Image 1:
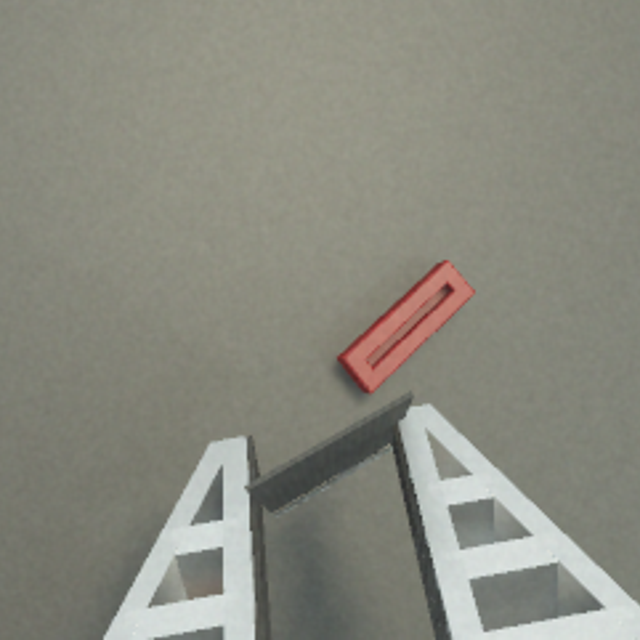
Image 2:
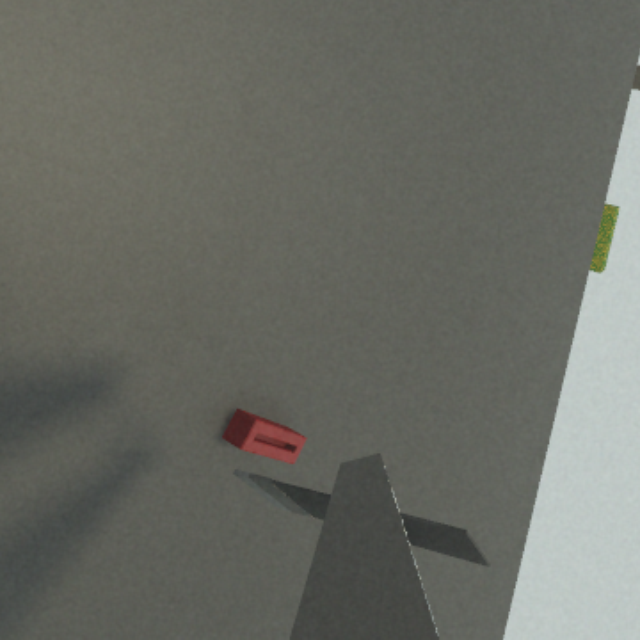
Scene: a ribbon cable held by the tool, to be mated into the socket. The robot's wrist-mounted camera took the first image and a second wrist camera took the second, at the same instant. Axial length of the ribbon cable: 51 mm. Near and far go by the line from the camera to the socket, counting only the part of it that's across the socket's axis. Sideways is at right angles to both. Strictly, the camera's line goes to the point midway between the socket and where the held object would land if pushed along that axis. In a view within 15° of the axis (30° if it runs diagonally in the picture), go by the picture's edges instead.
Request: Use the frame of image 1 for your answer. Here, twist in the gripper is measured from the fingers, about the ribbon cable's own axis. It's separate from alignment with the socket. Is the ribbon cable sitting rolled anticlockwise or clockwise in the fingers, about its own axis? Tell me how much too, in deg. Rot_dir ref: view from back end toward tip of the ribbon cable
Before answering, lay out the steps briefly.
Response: Across its tip, its midline runs from [275, 514] to [392, 446]
Square in the fingers, that would run from [269, 491] to [399, 468]
So it's rolled about 18° anticlockwise
Answer: 18 degrees anticlockwise
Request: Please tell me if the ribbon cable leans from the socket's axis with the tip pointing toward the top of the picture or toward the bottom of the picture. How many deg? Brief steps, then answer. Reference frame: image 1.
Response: Tip at [334, 480]
50 mm back along its center line: [331, 441]
If it were straight, that would be at [412, 535]
The difference has a component of 93.4 px toward the top of the picture
At about 9.85 px/mm, that's 93.4 / 9.85 = 9.5 mm
Its back end leans asin(9.5 / 50) = 11° that way, so its tip points toward the bottom of the picture
Answer: 11 degrees down
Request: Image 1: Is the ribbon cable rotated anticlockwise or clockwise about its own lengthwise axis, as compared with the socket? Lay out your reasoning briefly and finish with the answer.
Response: Across its tip, its midline runs from [275, 514] to [392, 446]
Matched to the socket, that would run from [283, 530] to [382, 432]
So it's rolled about 14° clockwise
Answer: Clockwise
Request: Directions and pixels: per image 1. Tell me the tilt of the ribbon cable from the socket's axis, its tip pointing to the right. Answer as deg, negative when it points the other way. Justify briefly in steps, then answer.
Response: Tip at [334, 480]
50 mm back along its center line: [331, 441]
If it were straight, that would be at [412, 535]
The difference has a component of 76.3 px to the left
At about 8.55 px/mm, that's 76.3 / 8.55 = 8.9 mm
Its back end leans asin(8.9 / 50) = 10° that way, so its tip points to the right
Answer: +10
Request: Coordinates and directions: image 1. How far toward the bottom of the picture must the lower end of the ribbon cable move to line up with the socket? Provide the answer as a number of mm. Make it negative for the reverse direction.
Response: -25.1
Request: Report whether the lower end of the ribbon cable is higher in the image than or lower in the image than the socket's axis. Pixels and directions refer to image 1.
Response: Lower
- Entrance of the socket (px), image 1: [411, 324]
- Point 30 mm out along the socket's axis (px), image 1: [456, 317]
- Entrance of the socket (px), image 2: [276, 443]
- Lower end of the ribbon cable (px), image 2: [257, 489]
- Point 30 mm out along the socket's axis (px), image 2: [359, 495]
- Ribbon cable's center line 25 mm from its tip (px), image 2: [354, 516]
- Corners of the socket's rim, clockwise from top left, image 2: [257, 433], [297, 446], [294, 452], [253, 440]
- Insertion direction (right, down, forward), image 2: [-0.81, -0.25, 0.53]
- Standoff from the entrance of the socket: 20.3 mm
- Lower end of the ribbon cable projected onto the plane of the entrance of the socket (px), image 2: [198, 448]
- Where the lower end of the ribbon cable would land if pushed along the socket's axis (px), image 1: [315, 466]
